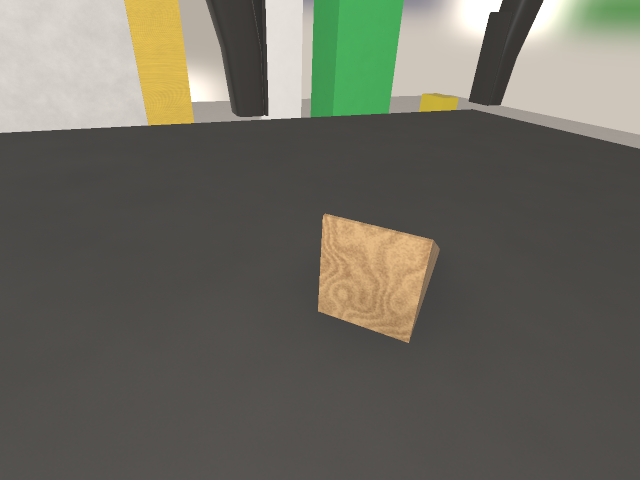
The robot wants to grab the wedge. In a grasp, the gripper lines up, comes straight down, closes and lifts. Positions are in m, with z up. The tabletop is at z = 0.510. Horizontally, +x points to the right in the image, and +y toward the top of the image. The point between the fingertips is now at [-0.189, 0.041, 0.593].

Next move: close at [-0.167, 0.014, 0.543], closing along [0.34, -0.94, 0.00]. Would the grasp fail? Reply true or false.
true
